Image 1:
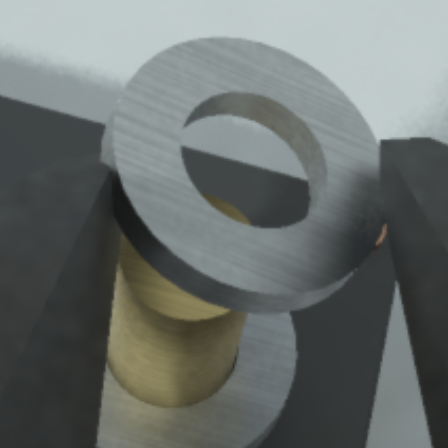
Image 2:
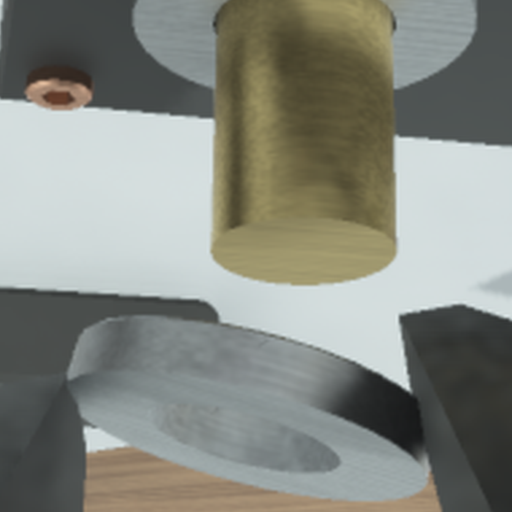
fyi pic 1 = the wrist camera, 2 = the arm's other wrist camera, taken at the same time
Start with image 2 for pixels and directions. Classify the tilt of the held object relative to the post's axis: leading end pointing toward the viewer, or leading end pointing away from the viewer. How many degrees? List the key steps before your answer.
If it were straight, the held object would be seen about 73° from end-on
It's seen about 74° from end-on
Its back end leans 74 - 73 = 1° away from the viewer, so its leading end points toward the viewer
=> Toward, 1 degree
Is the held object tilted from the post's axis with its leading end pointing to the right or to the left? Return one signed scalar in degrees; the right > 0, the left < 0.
13
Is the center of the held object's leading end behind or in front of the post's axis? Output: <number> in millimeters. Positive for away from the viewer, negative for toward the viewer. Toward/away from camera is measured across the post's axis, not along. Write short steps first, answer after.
Image 2: leading end at x=257, y=386, post at x=303, y=252
Image 1: leading end at x=239, y=180, post at x=190, y=253
Let g be the gap along the axis, d the offset away from image 2's camera, and s the offset to the right in image 2
s ≈ -3.3 mm
In image 2 it looks 9.7 mm out along the axis: 0.93 g + 0.36 d = 9.7
In image 1 it looks 7.4 mm out along the axis: 0.5 g + 0.86 d - 0.11 s = 7.4
Solving: g = 9.4 mm, d = 2.7 mm
=> 2.7
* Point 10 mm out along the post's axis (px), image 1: x=202, y=199
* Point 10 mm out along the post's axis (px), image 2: x=303, y=383
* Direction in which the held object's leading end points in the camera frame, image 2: [0.23, -0.87, 0.42]
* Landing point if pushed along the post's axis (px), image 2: x=259, y=265
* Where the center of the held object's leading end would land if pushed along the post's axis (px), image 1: x=226, y=231
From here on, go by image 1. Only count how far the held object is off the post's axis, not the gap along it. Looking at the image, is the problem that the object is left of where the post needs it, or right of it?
It's right of it.
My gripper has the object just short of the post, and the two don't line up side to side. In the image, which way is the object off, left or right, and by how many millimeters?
Right, 2.9 mm
